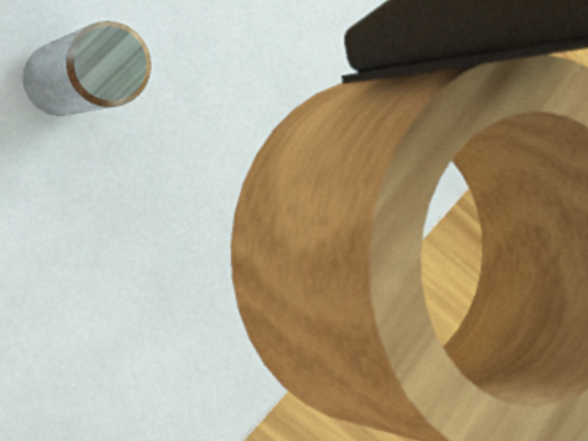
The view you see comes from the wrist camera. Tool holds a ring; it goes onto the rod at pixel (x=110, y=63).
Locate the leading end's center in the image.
[383, 249]

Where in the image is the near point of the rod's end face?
[74, 64]

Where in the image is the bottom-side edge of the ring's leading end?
[393, 422]

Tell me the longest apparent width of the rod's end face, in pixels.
74

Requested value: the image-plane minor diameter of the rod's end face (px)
71

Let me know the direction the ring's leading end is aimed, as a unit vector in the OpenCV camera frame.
[-0.51, 0.03, 0.86]

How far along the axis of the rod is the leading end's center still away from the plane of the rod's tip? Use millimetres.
Hard to tell when looking along the axis: probably 31 to 47 mm. A look from the side would help.

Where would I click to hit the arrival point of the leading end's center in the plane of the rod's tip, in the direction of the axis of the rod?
[219, 227]

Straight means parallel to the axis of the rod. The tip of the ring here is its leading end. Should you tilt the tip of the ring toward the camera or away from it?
away

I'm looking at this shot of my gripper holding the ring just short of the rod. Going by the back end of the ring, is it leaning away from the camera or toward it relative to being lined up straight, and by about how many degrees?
Away from the camera, 8°

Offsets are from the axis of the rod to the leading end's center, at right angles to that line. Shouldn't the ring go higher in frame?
Yes

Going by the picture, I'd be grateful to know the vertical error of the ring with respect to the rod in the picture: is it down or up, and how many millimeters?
Down, 18.8 mm

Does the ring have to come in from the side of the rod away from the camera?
Yes

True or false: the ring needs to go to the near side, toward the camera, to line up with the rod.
True

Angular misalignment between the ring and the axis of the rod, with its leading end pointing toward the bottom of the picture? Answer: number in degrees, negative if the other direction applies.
1
